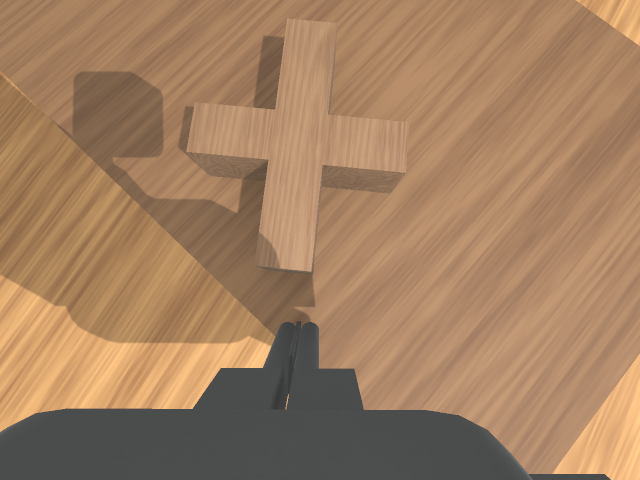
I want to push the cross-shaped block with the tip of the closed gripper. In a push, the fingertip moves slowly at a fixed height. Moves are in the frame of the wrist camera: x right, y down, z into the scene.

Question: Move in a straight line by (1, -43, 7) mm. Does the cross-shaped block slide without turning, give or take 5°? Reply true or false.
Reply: true
